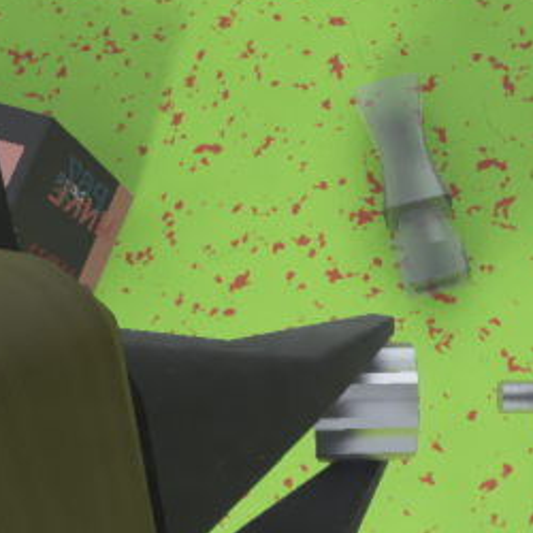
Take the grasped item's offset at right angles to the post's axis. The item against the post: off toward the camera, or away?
away
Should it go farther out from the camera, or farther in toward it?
Farther in toward the camera, 3.7 mm.
